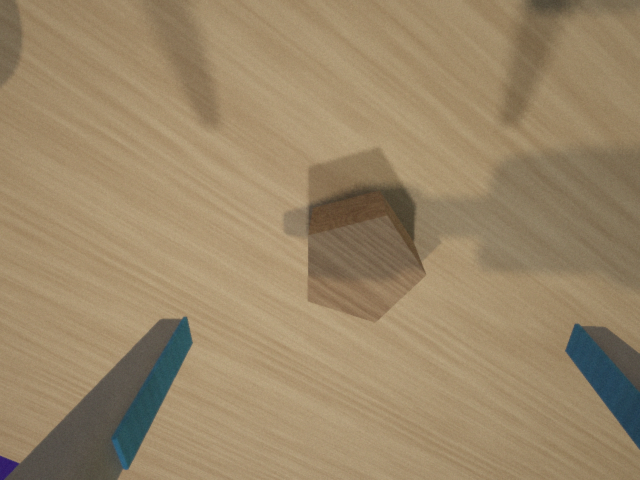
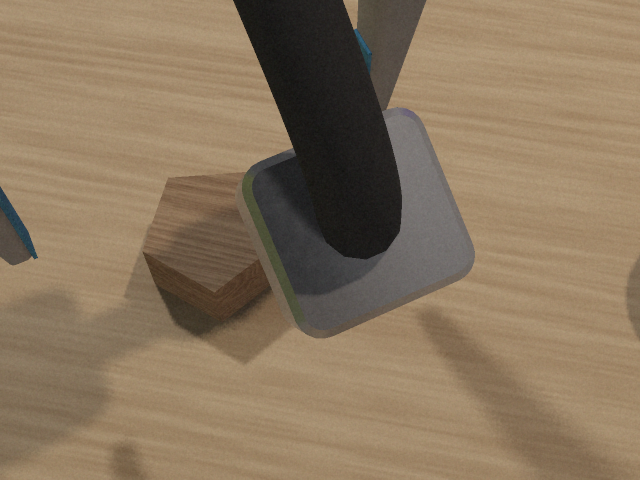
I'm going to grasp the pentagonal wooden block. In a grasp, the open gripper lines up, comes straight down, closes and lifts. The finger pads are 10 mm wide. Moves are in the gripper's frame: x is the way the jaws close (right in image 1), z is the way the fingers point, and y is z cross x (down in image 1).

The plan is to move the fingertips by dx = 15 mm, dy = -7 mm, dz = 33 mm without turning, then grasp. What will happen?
The fingers miss it, and close on air.

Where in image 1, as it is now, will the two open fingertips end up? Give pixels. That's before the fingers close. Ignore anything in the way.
(262, 251) and (567, 254)

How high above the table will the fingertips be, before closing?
37 mm

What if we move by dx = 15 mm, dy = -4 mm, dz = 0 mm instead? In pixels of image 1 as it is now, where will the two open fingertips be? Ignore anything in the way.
(240, 319) and (631, 326)

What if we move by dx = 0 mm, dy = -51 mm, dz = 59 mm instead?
(224, 110) and (517, 107)
